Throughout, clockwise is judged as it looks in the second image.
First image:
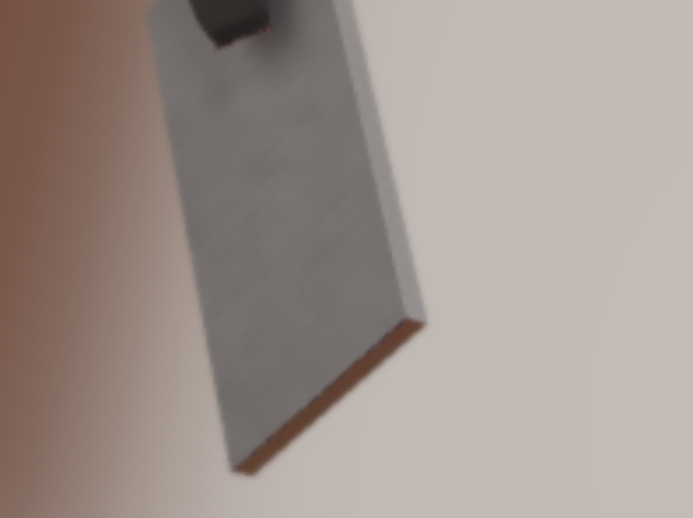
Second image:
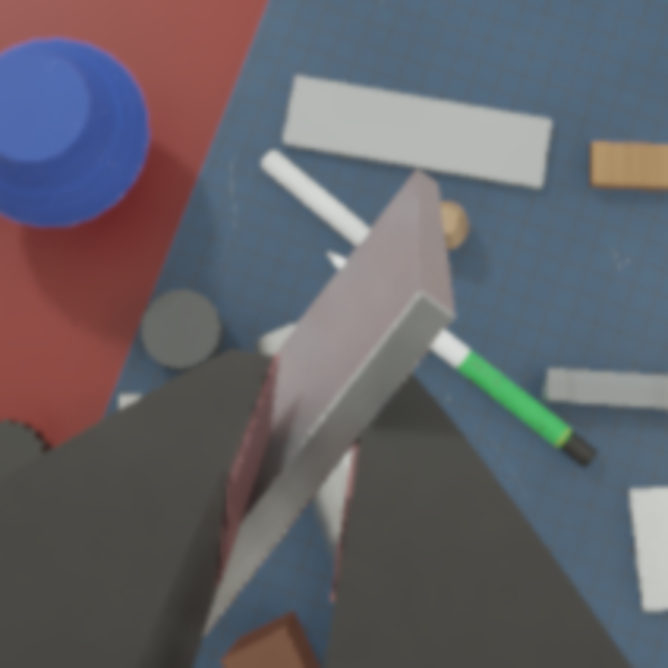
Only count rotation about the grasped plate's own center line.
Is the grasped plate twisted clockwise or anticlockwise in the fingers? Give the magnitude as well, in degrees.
Clockwise, 30 degrees

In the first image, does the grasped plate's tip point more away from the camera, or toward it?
Toward
